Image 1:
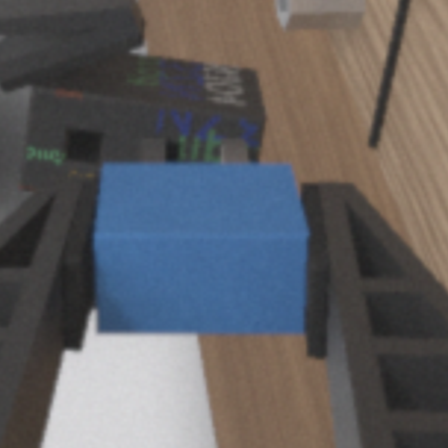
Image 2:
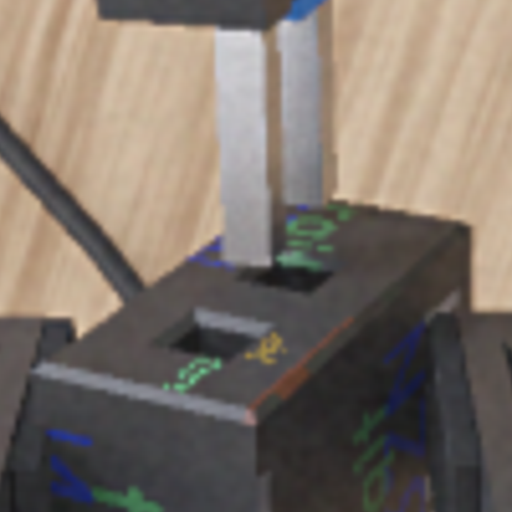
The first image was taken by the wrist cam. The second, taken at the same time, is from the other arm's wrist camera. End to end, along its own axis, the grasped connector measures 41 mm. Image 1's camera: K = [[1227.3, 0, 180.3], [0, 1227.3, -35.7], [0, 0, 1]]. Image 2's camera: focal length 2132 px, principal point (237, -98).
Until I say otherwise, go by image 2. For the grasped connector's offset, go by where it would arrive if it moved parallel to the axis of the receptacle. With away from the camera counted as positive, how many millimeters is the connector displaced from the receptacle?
10.3 mm
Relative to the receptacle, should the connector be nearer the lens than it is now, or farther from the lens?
Nearer
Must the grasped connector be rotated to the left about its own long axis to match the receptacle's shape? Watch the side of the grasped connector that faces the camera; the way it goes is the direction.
yes
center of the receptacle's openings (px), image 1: (123, 154)
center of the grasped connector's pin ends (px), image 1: (192, 150)
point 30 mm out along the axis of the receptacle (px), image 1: (115, 249)
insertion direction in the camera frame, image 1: [-0.01, -0.25, 0.97]
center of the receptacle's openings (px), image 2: (252, 301)
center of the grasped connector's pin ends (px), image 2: (283, 225)
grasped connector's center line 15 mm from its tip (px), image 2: (276, 35)
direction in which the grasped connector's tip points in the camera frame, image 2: [0.04, 0.97, 0.23]
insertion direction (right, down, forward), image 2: [0.03, 0.97, 0.24]
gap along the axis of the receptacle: 1.5 mm
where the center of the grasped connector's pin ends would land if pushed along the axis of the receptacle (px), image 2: (283, 243)
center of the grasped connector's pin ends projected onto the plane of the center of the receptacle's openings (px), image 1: (192, 146)
